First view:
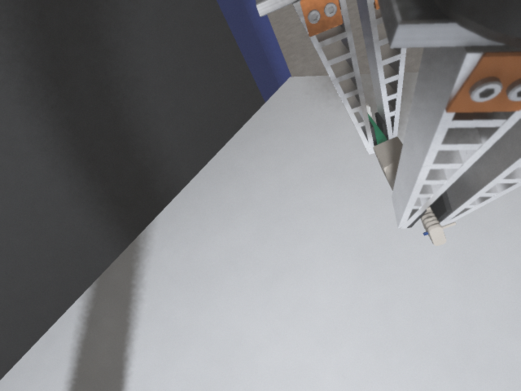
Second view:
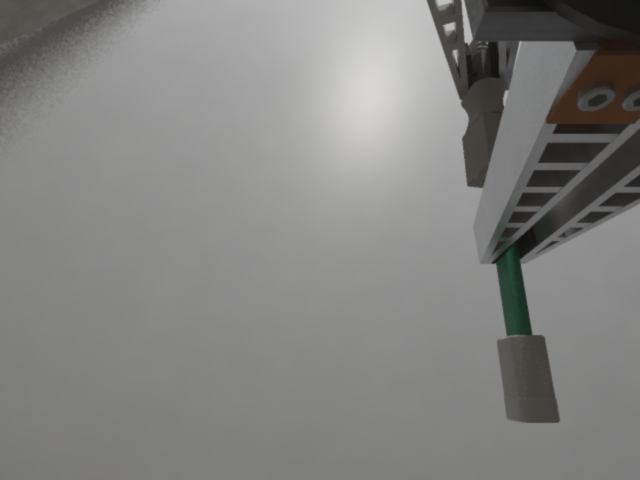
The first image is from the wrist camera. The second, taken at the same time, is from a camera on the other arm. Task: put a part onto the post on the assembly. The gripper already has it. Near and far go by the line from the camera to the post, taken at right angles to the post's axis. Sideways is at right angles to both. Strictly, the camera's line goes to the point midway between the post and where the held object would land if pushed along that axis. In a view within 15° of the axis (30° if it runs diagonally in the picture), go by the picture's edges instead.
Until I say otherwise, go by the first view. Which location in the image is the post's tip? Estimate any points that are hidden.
x=383, y=145
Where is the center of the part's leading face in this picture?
x=389, y=154
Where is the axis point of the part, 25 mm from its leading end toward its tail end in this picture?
x=403, y=177
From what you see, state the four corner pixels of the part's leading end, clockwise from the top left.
x=372, y=146, x=397, y=135, x=406, y=161, x=382, y=171
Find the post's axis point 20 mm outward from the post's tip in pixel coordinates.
x=394, y=160
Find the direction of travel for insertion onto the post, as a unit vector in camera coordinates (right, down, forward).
[0.01, -0.54, 0.84]
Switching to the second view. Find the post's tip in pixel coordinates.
x=499, y=206
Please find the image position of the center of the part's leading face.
x=494, y=177
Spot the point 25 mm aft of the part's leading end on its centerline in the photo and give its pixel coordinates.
x=487, y=124
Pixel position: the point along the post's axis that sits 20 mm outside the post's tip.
x=491, y=160
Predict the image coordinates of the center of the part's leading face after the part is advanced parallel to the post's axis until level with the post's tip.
x=499, y=206
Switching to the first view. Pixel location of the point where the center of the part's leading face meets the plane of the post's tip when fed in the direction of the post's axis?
x=383, y=145
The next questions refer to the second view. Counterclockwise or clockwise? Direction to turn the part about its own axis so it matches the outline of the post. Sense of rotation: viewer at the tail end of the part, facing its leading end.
Clockwise
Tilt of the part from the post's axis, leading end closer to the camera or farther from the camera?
Closer
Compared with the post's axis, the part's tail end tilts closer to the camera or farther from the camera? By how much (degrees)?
3 degrees farther
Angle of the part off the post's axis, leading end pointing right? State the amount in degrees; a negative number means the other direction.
-1
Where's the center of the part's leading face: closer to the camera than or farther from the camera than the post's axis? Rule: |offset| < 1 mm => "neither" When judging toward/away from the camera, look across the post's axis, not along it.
neither
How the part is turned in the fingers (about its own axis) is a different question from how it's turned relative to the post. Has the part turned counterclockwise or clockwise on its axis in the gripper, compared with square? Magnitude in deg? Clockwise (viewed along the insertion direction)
28 degrees counterclockwise
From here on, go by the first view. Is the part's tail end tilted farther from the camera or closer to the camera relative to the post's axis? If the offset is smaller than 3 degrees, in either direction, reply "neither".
neither
